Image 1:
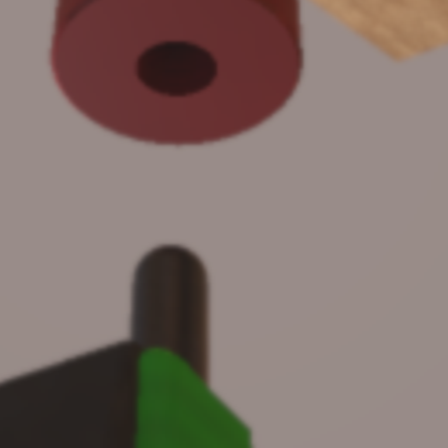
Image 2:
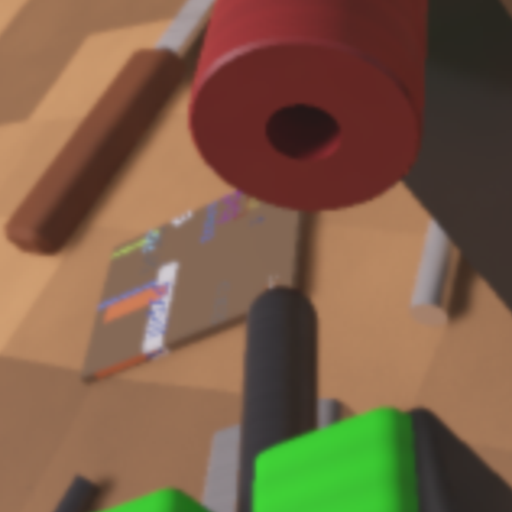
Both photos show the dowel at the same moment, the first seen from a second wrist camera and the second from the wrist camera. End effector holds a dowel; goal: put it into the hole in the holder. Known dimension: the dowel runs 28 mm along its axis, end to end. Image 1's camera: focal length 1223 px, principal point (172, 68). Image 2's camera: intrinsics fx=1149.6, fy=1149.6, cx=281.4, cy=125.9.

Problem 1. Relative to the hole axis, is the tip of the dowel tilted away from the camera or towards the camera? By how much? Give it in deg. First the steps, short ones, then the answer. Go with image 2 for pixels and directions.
If it were straight, the dowel would be seen about 51° from end-on
It's seen about 50° from end-on
Its back end leans 51 - 50 = 1° towards the camera, so its tip points away from the camera
Answer: away, 1 deg

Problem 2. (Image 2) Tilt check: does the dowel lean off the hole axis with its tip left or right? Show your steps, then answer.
Tip at (282, 294)
10 mm back along its center line: (279, 416)
If it were straight, that would be at (265, 416)
The difference has a component of 14.6 px right
At about 15.77 px/mm, that's 14.6 / 15.77 = 0.9 mm
Its back end leans asin(0.9 / 10) = 5° that way, so its tip points left
Answer: left

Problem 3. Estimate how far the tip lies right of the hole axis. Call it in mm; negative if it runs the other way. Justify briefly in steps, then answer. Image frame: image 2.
Tip at (282, 294), hole at (303, 133)
Gap along the axis ≈ 16.7 mm
Pushed straight in, it lands at (306, 132)
Its miss has a component of 2.7 px right
Scale that way ≈ 12.41 px/mm
Offset = 2.7 / 12.41 = 0.2 mm
Answer: +0.2

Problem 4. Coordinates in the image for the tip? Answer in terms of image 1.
(171, 253)

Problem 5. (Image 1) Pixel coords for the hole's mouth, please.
(176, 69)

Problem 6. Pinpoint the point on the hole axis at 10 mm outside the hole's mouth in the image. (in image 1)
(173, 174)

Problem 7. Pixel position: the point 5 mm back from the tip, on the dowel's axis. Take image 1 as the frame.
(169, 315)

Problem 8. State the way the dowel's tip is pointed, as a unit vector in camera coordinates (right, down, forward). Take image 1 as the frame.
[0.02, -0.67, 0.74]

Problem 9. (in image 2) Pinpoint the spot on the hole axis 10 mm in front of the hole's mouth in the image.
(290, 223)

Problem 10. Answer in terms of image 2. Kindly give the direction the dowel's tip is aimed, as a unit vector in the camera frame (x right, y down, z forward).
[0.02, -0.67, 0.74]

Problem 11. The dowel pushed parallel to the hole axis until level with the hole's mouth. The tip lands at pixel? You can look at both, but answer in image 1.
(176, 67)
